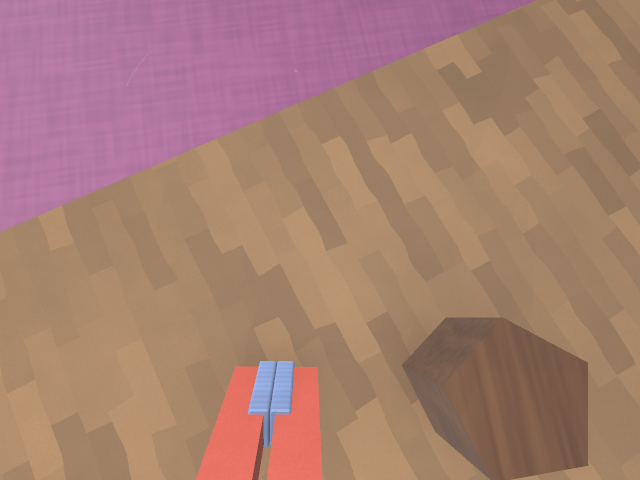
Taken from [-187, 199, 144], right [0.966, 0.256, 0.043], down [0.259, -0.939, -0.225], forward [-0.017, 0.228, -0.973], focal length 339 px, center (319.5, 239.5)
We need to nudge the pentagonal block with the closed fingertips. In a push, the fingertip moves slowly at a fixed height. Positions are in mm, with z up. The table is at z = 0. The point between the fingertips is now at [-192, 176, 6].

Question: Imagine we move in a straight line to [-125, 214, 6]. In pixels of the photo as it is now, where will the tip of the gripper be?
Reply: [463, 322]

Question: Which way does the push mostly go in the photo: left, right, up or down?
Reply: right

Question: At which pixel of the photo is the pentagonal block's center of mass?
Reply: [484, 385]

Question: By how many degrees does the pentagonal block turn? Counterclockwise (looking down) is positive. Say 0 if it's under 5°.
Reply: -30

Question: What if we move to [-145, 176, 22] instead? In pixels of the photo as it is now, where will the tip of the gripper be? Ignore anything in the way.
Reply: [409, 421]

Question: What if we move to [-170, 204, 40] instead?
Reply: [363, 316]

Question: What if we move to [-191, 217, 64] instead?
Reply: [308, 242]
